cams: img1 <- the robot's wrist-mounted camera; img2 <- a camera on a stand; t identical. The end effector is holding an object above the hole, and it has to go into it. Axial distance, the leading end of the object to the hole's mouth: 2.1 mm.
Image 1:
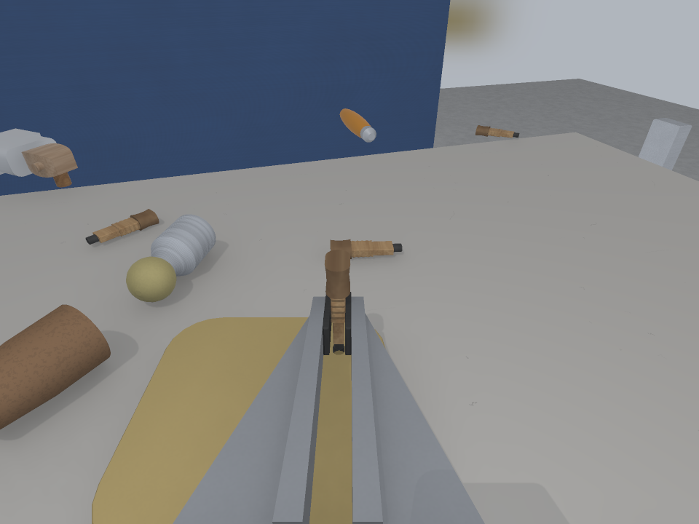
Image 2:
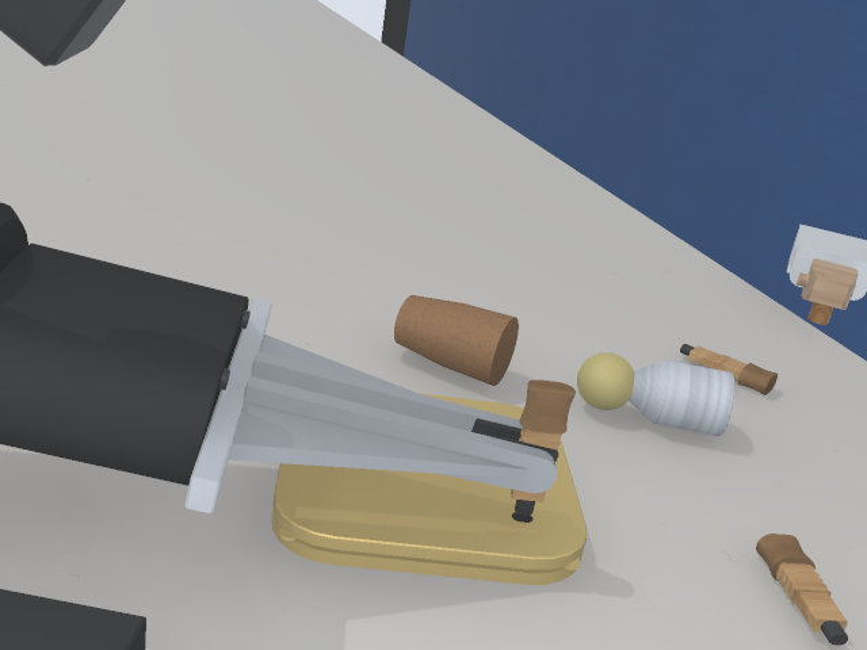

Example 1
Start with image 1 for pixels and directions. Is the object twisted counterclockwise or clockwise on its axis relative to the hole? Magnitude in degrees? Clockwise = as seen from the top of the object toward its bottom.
0°
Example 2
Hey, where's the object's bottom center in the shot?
(339, 345)
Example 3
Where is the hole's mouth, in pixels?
(338, 348)
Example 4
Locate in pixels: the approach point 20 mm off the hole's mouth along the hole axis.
(337, 307)
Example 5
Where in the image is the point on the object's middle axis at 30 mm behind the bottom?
(337, 279)
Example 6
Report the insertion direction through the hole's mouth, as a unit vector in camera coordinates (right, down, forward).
[0.00, 0.83, 0.56]
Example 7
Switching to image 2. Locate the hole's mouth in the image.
(522, 517)
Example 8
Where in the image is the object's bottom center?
(523, 511)
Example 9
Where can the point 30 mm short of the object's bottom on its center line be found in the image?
(545, 414)
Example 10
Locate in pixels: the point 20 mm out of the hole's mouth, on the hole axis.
(536, 454)
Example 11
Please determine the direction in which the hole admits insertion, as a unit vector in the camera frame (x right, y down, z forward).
[-0.15, 0.90, 0.41]
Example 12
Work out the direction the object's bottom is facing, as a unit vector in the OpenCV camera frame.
[-0.15, 0.90, 0.41]
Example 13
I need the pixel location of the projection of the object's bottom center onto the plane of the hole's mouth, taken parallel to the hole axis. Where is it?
(522, 517)
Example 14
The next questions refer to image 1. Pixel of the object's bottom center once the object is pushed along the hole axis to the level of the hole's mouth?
(339, 349)
